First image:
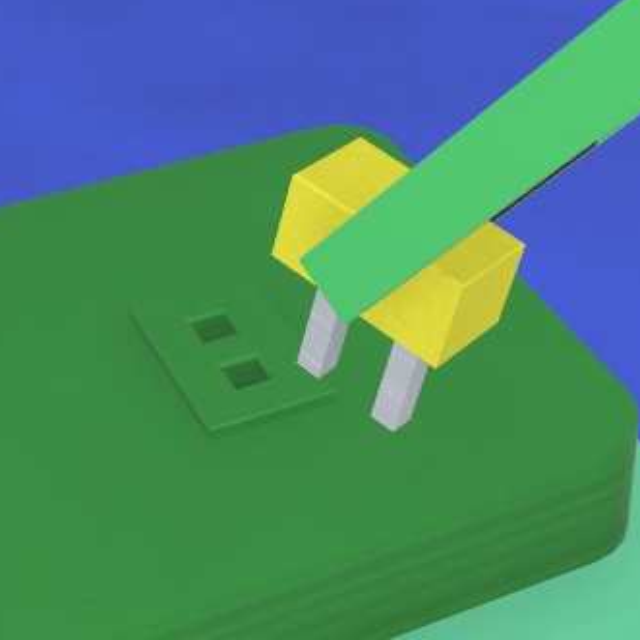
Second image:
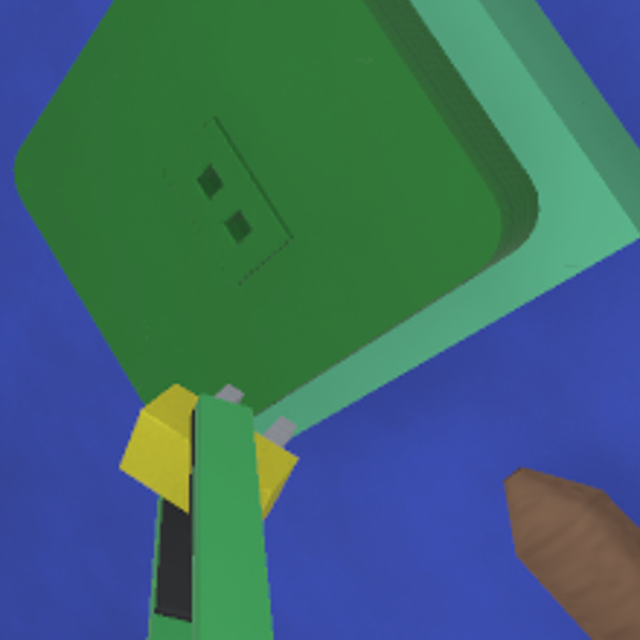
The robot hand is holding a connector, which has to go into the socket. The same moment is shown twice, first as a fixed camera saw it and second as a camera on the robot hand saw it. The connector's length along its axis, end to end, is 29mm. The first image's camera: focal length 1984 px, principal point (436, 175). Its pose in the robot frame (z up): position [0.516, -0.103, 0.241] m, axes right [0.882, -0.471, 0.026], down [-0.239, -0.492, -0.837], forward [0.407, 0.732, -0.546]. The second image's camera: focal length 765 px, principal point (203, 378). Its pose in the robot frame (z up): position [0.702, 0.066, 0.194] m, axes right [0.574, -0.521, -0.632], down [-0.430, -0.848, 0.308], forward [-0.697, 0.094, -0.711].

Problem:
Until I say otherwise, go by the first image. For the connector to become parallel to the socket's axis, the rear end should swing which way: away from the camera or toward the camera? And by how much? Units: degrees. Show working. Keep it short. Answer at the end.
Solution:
Leading end at (353, 390)
10 mm back along its center line: (371, 331)
If it were straight, that would be at (353, 326)
The difference has a component of 3.1 px toward the camera
At about 5.05 px/mm, that's 3.1 / 5.05 = 0.6 mm
Its rear end leans asin(0.6 / 10) = 3° that way, so its leading end points away from the camera
Answer: Away, 3°
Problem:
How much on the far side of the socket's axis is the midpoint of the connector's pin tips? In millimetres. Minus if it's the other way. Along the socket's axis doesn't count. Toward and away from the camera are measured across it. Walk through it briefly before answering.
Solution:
The first image: leading end at (353, 390), socket at (229, 347)
The second image: leading end at (258, 411), socket at (221, 204)
Let g be the gap along the axis, d the offset away from the first image's camera, and s the offset to the right in the first image
s ≈ 16.4 mm
In the first image it looks -6.1 mm out along the axis: 0.79 g + 0.62 d - 0.02 s = -6.1
In the second image it looks 39.9 mm across the axis (down is positive): -1.0 d - 0.02 s = 39.9
Solving: g = 24.3 mm, d = -40.2 mm
Answer: -40.2
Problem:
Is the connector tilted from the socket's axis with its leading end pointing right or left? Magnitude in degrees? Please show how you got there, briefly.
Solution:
Leading end at (353, 390)
10 mm back along its center line: (371, 331)
If it were straight, that would be at (353, 326)
The difference has a component of 18.1 px right
At about 8.24 px/mm, that's 18.1 / 8.24 = 2.2 mm
Its rear end leans asin(2.2 / 10) = 13° that way, so its leading end points left
Answer: Left, 13°
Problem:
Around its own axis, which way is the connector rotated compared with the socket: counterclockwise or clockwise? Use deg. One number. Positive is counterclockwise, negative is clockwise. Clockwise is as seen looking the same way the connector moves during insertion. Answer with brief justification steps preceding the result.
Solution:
Across its leading end, its midline runs from (305, 356) to (401, 425)
Matched to the socket, that would run from (326, 348) to (380, 434)
So it's rolled about 26° counterclockwise
Answer: 26
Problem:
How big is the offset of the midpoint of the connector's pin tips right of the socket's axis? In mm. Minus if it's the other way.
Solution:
16.4
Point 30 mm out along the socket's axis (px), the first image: (223, 176)
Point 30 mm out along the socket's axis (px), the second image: (126, 227)
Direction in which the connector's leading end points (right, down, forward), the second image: [0.44, -0.35, 0.83]
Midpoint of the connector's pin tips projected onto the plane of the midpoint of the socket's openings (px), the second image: (323, 373)
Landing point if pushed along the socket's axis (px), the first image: (352, 534)
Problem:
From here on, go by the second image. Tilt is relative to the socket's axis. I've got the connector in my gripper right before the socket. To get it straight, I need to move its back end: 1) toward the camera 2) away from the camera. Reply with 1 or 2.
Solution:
2
